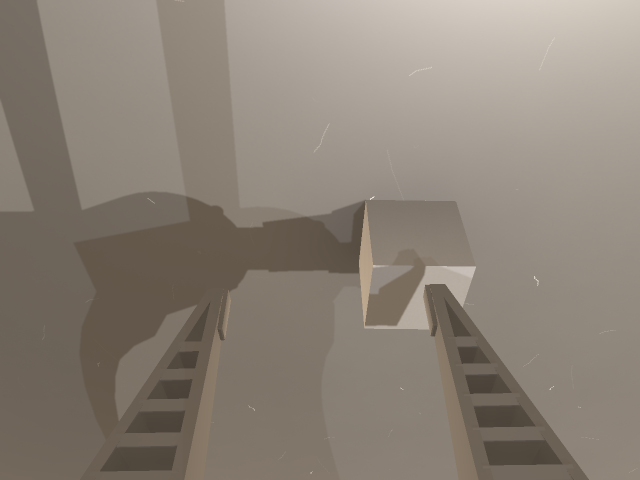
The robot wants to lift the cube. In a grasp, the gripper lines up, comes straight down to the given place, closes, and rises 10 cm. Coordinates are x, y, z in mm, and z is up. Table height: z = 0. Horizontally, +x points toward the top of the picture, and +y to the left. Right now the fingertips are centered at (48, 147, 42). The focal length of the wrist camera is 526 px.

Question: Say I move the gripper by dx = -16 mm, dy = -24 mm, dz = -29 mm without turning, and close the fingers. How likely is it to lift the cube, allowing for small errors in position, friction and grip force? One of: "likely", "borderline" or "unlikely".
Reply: likely
